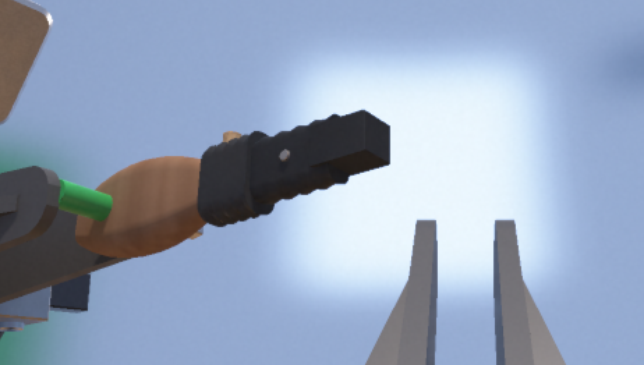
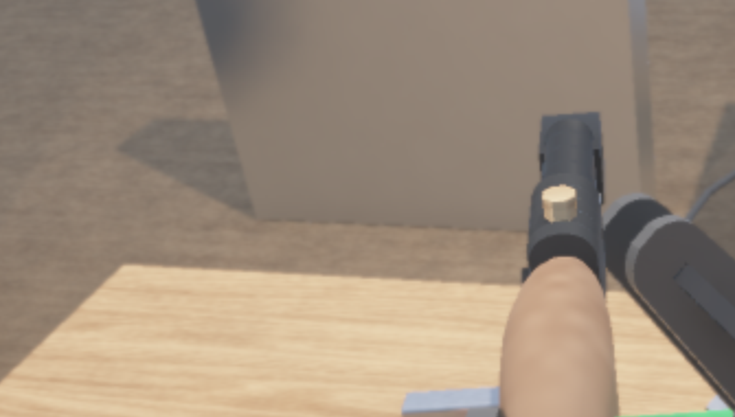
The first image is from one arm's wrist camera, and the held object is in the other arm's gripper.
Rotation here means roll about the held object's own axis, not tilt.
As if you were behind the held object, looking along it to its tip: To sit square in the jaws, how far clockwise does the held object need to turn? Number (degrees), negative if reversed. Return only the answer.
4
